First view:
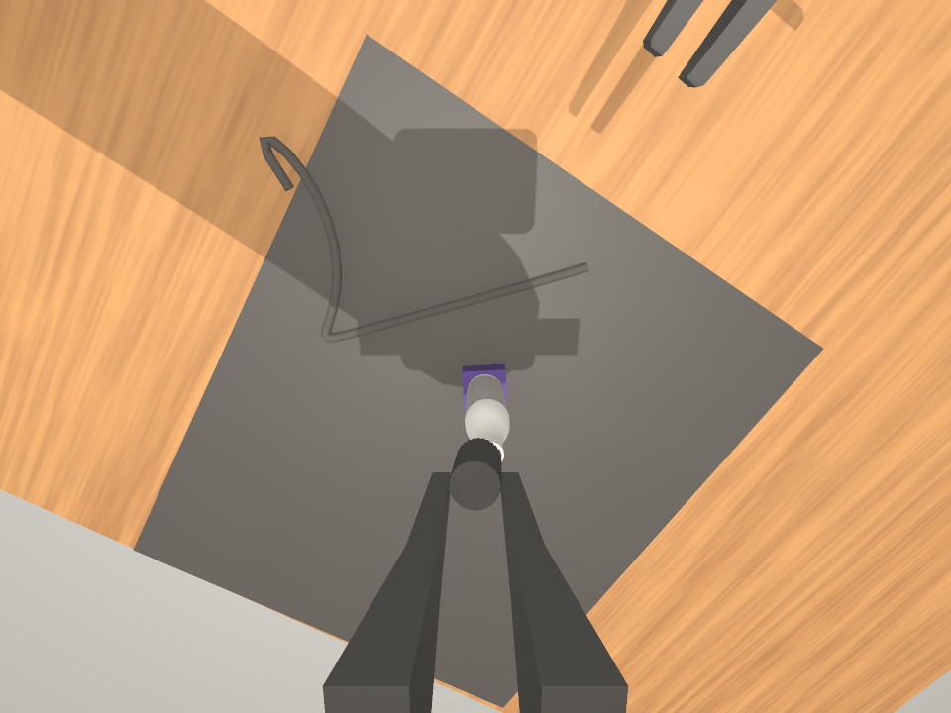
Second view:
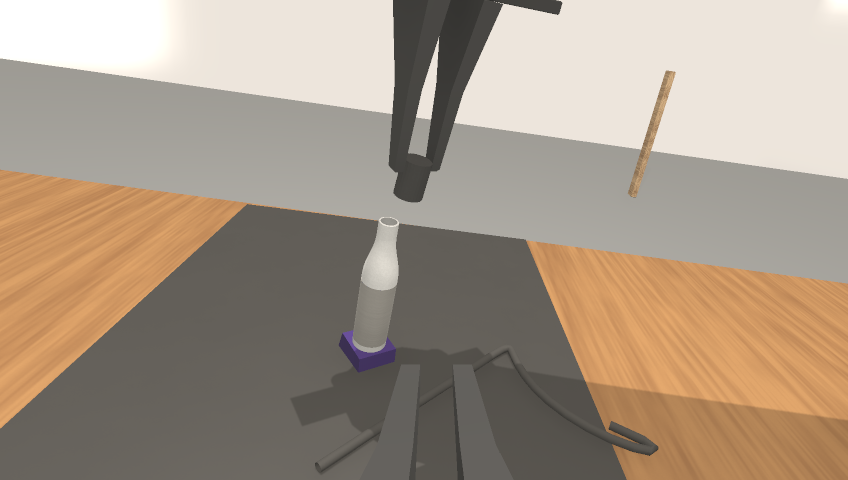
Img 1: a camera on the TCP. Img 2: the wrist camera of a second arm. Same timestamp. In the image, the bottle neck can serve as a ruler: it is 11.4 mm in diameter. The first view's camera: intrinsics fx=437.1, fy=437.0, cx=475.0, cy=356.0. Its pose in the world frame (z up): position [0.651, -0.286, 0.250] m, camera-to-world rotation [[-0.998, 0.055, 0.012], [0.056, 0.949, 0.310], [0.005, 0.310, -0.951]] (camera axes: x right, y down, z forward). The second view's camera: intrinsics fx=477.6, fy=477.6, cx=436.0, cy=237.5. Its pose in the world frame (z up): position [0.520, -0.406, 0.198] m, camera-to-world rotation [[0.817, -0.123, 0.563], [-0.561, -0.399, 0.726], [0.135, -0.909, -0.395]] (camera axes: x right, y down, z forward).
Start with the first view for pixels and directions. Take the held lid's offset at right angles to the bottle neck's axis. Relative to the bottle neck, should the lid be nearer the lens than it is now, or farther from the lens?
Farther
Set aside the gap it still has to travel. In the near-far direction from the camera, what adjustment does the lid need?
Move it farther from the camera.
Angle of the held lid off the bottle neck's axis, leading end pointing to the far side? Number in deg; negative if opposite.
3
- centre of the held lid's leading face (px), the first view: (478, 459)
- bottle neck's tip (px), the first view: (489, 455)
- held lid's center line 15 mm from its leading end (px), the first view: (475, 478)
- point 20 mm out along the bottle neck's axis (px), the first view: (491, 479)
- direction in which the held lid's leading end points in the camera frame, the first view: [0.07, -0.16, 0.99]
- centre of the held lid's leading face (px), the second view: (407, 195)
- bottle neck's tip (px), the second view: (389, 221)
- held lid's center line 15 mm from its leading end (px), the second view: (415, 169)
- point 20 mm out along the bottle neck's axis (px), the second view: (394, 188)
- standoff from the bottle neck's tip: 19 mm
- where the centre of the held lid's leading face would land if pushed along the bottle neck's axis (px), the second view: (402, 227)
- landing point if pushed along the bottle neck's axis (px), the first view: (478, 437)
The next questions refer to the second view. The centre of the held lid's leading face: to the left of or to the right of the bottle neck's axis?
right
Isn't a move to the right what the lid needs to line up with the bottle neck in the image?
No
